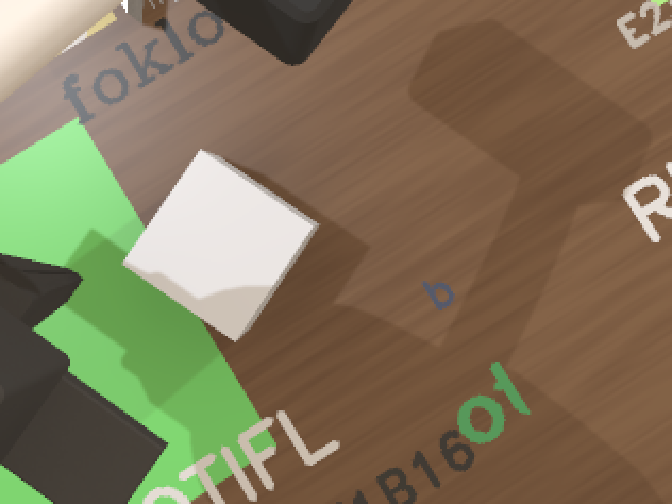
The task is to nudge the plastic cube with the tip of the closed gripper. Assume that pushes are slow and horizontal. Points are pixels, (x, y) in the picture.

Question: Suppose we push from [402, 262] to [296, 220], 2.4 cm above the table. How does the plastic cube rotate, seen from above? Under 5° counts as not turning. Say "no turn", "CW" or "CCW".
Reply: CCW
